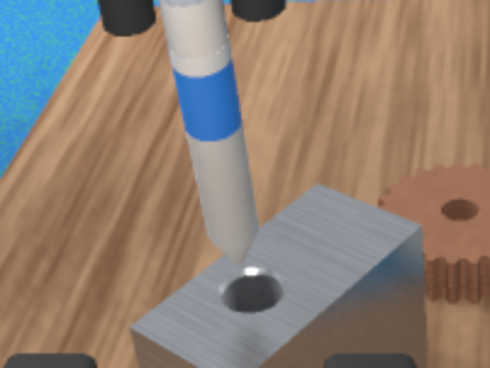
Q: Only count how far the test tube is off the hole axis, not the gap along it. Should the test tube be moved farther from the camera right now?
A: Yes
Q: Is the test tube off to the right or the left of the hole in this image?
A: The left
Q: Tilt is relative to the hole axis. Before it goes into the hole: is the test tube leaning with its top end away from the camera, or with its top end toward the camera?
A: toward
